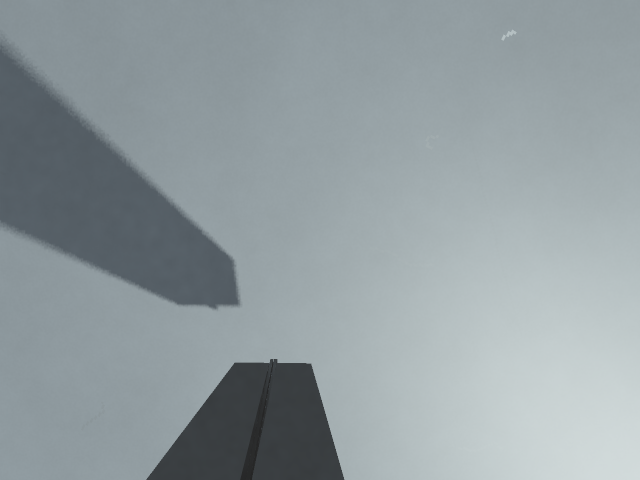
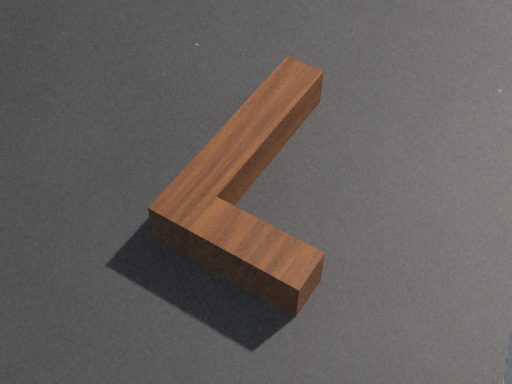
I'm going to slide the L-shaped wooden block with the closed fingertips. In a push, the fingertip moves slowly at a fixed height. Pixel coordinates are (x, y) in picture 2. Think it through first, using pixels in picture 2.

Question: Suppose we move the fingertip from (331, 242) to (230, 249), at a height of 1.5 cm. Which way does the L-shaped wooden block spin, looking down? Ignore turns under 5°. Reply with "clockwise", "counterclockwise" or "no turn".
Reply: Center of mass: (246, 180)
Looking along the push, its line passes 5.0 cm left of the center of mass.
Pushing on the left turns it clockwise.
Answer: clockwise
